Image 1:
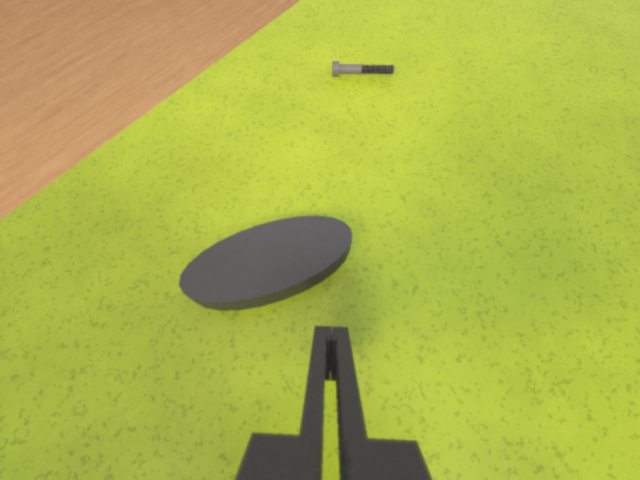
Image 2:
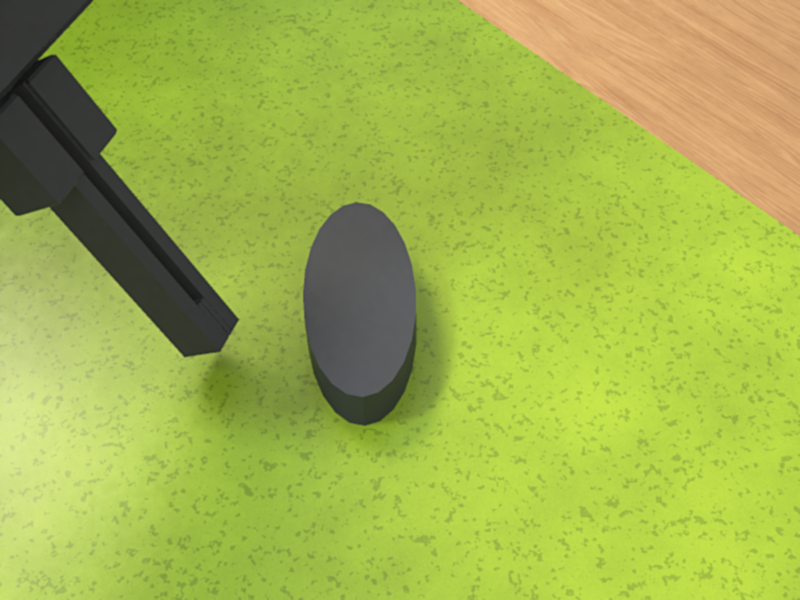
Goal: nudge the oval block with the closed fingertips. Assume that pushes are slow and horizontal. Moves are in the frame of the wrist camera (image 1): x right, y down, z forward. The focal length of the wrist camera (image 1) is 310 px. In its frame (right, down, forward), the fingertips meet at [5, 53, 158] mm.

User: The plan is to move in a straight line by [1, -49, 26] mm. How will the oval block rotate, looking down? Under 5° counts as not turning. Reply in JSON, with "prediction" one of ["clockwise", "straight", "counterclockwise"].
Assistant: {"prediction": "counterclockwise"}

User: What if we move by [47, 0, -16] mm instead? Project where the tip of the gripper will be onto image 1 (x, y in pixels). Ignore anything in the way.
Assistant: [435, 355]

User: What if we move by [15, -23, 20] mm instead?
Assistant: [356, 291]

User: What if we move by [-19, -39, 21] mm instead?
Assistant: [296, 264]
